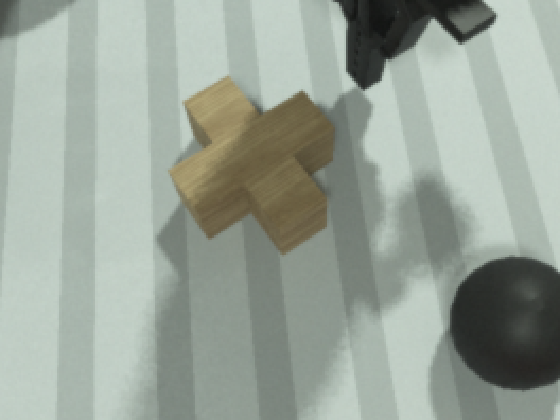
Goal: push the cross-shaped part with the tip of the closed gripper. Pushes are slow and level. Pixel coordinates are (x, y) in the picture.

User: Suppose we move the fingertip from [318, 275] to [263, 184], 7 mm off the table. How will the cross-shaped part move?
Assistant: It slides along with almost no turn.
